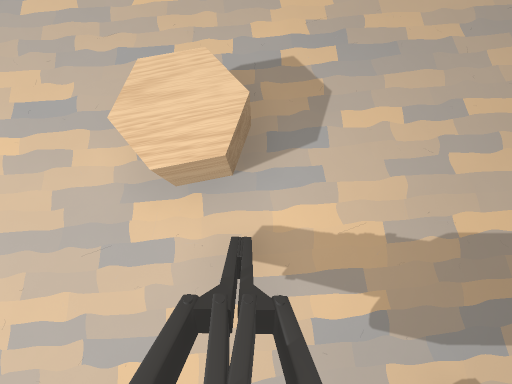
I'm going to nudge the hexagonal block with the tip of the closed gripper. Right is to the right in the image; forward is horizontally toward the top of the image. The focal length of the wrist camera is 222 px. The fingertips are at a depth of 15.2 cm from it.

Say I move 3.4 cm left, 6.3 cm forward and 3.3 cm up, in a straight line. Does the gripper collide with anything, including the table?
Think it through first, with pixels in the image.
Path of the gripper's tip: (241, 247) to (182, 140)
Height above the table: 0.7 cm to 4.0 cm
After 5.2 cm, a finger hits the hexagonal block at (191, 165).
Answer: Yes

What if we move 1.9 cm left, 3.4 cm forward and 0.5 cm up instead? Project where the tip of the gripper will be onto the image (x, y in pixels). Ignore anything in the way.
(214, 197)

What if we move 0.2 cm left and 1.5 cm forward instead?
(239, 225)

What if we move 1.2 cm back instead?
(241, 266)

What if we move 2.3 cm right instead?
(275, 247)
